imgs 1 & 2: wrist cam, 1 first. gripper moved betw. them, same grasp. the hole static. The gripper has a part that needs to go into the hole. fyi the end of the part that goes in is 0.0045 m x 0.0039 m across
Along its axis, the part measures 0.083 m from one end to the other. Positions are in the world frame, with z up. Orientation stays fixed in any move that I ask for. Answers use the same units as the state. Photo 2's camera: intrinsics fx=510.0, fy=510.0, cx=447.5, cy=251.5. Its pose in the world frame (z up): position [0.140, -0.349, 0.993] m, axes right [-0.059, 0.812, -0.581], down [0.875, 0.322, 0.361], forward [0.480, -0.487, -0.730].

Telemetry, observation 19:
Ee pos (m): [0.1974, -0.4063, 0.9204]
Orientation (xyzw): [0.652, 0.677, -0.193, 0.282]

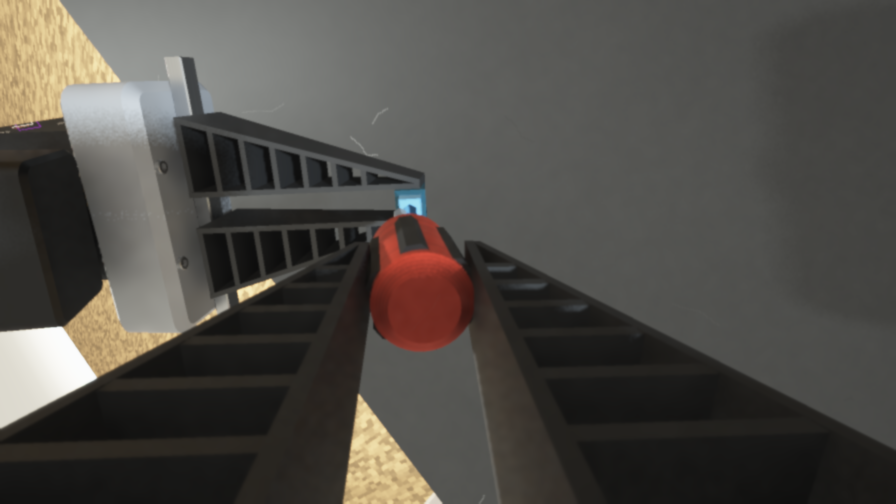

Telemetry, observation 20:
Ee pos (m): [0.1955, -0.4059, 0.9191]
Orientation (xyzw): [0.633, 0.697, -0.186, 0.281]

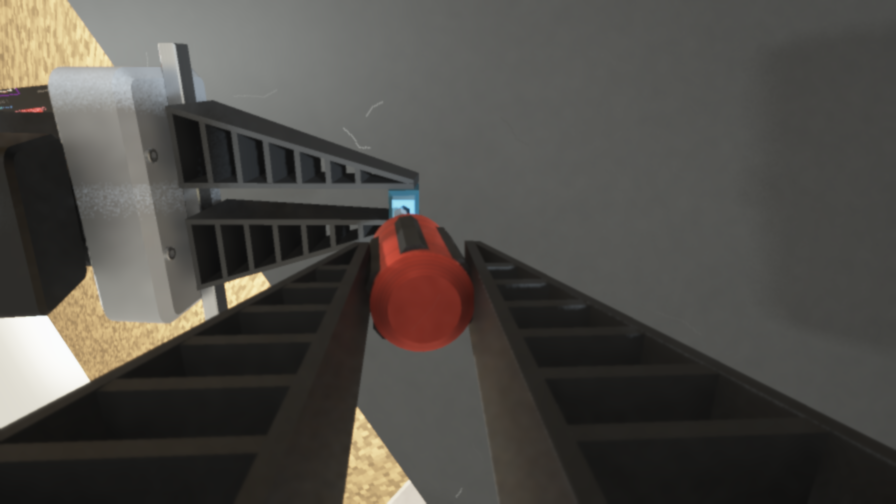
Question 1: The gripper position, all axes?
[0.1955, -0.4059, 0.9191]
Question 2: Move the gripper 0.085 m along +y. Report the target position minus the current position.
[0.0000, 0.0850, 0.0000]
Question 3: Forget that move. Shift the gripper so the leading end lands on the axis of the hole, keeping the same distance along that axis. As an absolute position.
[0.1954, -0.4051, 0.9184]
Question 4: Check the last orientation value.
[0.633, 0.697, -0.186, 0.281]
